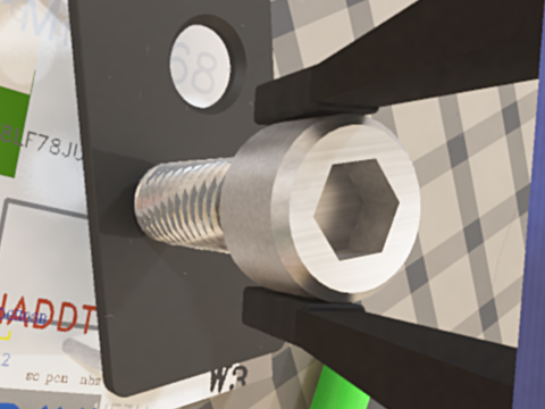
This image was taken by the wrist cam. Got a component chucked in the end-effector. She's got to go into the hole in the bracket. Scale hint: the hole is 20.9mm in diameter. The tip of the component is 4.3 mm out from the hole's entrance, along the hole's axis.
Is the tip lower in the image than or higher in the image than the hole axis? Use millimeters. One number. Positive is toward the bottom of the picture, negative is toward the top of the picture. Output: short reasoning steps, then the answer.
Tip at (168, 203), hole at (208, 65)
Gap along the axis ≈ 4.3 mm
Pushed straight in, it lands at (158, 202)
Its miss has a component of 134.5 px toward the bottom of the picture
Scale that way ≈ 4.04 px/mm
Offset = 134.5 / 4.04 = 33.3 mm
So: +33.3
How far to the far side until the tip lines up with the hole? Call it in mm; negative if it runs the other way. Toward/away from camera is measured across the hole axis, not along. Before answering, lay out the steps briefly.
Tip at (168, 203), hole at (208, 65)
Gap along the axis ≈ 4.3 mm
Pushed straight in, it lands at (158, 202)
Its miss has a component of 55.6 px to the near side
Scale that way ≈ 3.24 px/mm
Offset = 55.6 / 3.24 = 17.2 mm
So: +17.2
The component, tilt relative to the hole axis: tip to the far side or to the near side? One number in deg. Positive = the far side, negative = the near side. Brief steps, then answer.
Tip at (168, 203)
50 mm back along its center line: (302, 207)
If it were straight, that would be at (327, 217)
The difference has a component of 22.7 px to the near side
At about 4.05 px/mm, that's 22.7 / 4.05 = 5.6 mm
Its rear end leans asin(5.6 / 50) = 6° that way, so its tip points to the far side
So: +6
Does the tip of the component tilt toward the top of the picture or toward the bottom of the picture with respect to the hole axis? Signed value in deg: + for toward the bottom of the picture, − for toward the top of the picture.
+3
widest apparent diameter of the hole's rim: 84 px
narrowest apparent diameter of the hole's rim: 65 px
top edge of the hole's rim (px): (207, 22)
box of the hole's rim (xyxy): [175, 22, 240, 106]
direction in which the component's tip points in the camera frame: [-0.38, -0.07, 0.92]
